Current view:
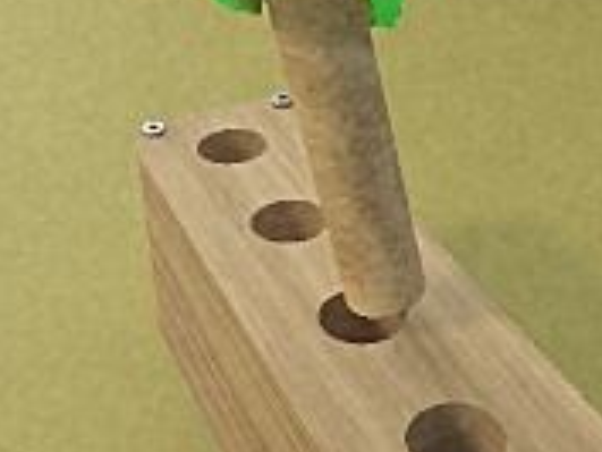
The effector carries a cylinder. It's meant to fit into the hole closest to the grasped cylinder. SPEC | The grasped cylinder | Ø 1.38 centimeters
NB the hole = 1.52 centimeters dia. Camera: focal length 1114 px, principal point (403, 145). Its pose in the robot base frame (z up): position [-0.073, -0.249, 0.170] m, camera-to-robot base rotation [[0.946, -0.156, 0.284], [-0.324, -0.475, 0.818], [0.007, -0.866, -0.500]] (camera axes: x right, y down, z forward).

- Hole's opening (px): (361, 315)
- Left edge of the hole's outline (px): (317, 315)
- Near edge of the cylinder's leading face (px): (388, 318)
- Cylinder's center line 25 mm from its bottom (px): (357, 176)
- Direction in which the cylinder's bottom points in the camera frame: [0.19, 0.85, 0.49]
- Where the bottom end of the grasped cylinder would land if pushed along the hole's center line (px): (388, 315)
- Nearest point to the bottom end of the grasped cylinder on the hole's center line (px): (361, 299)
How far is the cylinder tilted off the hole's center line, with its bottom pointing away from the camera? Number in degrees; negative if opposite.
-1
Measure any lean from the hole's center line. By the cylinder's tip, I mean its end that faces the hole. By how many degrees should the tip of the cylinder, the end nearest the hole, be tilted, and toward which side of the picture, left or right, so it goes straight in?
11° to the left
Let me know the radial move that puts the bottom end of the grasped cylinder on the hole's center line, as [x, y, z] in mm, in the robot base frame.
[-4.2, 1.5, 0.0]
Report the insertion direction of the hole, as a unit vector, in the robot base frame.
[0.00, 0.00, -1.00]
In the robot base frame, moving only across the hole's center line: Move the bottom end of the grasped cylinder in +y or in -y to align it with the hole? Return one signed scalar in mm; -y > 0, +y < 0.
-1.5
